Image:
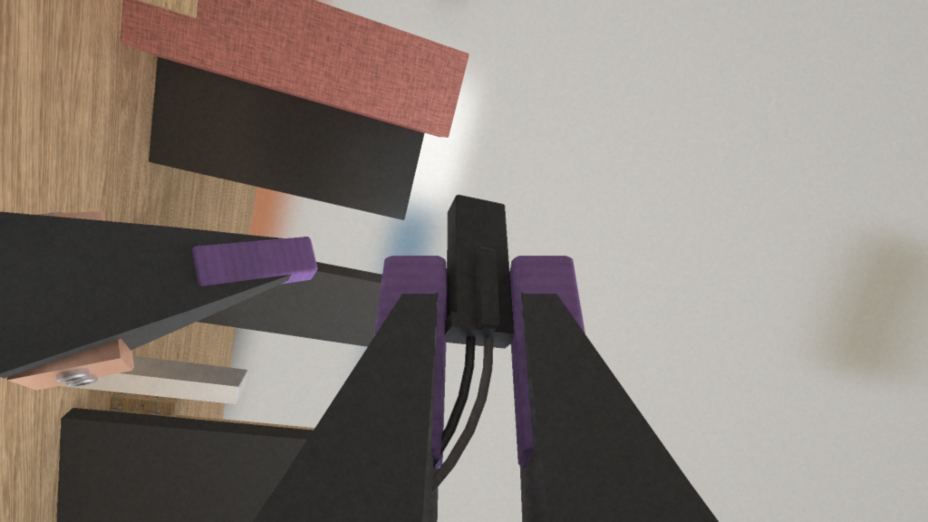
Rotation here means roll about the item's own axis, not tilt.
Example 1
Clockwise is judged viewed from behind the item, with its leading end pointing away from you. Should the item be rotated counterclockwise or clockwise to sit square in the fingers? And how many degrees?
Counterclockwise, 19°
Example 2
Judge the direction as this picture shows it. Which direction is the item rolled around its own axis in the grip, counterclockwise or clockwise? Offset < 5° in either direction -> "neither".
Clockwise
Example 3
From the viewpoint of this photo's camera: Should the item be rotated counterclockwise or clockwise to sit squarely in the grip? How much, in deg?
Counterclockwise, 19°
